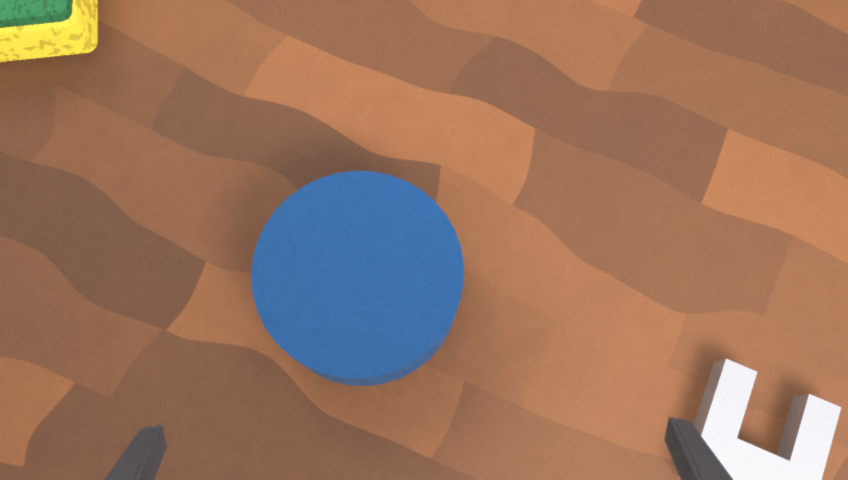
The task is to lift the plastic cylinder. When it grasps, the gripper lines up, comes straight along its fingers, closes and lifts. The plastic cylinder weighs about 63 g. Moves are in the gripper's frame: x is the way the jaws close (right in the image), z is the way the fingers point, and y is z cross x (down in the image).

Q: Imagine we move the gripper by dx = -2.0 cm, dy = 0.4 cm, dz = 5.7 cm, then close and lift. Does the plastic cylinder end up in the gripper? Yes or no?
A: Yes
